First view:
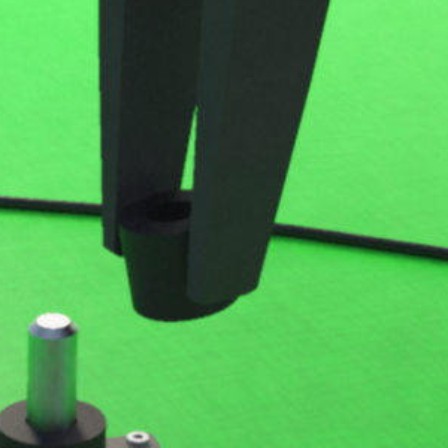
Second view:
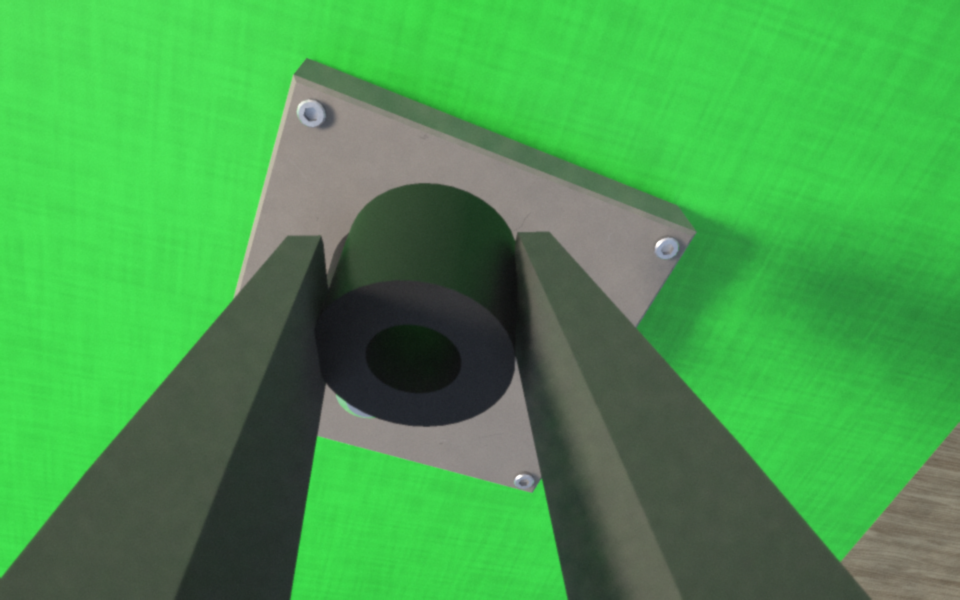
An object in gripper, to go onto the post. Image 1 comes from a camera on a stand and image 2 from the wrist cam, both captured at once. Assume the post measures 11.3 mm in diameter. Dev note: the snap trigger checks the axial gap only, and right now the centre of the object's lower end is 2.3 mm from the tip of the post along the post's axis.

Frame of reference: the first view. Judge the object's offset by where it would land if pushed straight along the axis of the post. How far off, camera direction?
9.2 mm too far from the camera.

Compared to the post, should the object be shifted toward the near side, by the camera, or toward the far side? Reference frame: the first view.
Toward the near side, 9.2 mm.

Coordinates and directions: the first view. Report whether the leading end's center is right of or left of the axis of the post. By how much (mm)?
Right, 30.1 mm

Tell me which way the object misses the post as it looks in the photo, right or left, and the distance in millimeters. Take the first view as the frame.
Right, 30.1 millimeters

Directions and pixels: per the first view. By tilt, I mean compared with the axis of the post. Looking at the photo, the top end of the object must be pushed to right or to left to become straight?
right

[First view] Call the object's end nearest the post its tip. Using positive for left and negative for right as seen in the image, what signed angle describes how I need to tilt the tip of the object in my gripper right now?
10°

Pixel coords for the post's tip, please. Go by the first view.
(53, 320)

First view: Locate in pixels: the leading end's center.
(186, 298)

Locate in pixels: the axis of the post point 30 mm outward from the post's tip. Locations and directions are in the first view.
(55, 196)

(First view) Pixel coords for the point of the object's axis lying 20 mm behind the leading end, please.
(174, 218)

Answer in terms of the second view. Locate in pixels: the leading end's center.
(432, 256)

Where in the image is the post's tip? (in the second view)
(367, 401)

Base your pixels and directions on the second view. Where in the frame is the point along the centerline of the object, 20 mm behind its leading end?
(415, 350)

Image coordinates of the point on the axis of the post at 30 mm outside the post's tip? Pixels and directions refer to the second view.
(345, 544)

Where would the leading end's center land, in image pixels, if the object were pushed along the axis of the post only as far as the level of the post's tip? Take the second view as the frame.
(433, 249)

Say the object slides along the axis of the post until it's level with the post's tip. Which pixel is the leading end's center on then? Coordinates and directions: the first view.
(186, 307)

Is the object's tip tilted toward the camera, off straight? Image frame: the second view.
Yes.

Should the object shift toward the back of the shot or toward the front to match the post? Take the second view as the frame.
Toward the back

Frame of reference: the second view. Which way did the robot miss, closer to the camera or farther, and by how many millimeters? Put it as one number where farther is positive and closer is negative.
-30.5 mm
